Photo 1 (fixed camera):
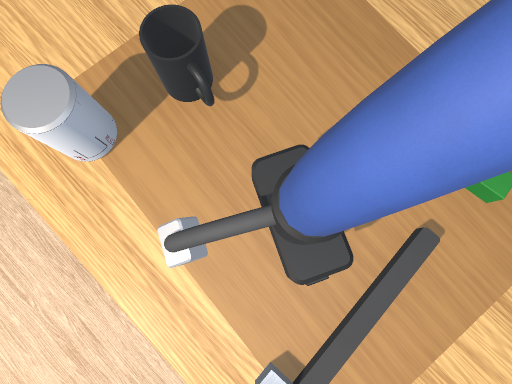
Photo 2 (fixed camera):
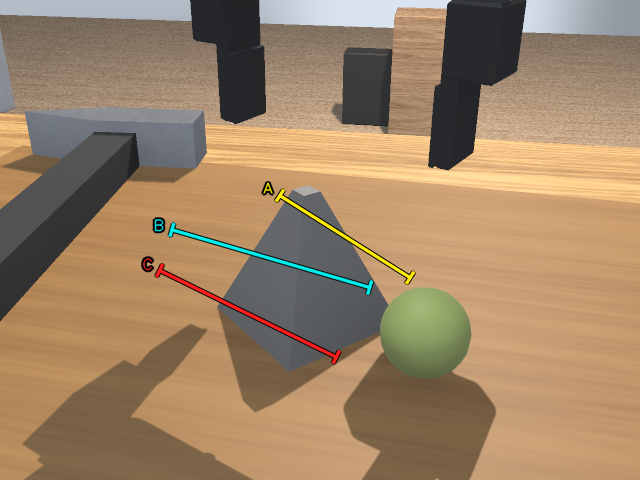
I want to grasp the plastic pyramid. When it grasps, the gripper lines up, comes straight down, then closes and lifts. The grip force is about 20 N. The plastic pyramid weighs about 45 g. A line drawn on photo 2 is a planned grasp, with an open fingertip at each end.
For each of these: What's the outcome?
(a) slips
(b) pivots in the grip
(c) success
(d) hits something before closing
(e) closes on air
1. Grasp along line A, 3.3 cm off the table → c
